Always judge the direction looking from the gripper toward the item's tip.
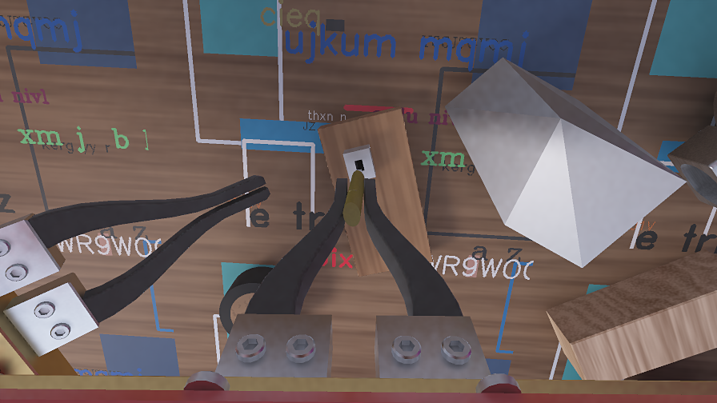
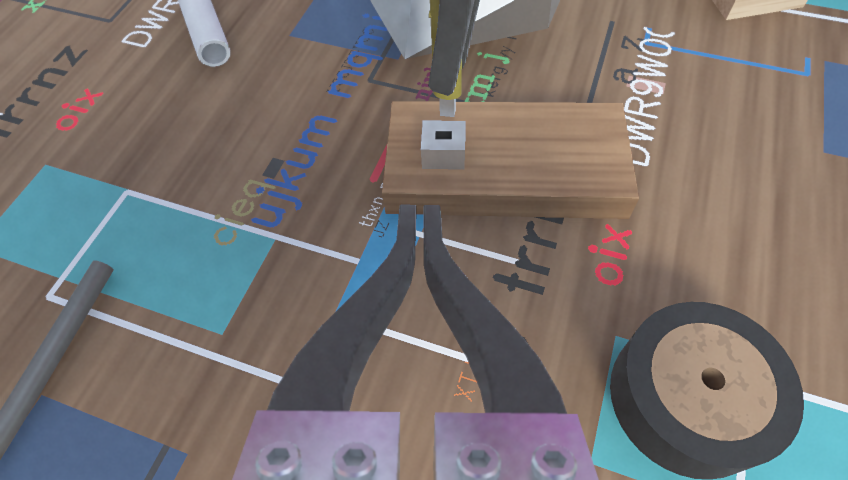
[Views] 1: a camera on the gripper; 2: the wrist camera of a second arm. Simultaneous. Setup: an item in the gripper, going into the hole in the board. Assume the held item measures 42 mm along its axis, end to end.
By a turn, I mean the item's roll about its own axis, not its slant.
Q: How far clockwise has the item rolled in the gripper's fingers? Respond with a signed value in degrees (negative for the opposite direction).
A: -8
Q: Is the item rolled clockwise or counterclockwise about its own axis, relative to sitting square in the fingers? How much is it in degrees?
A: Counterclockwise, 8°
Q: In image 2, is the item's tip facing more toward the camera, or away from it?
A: Away
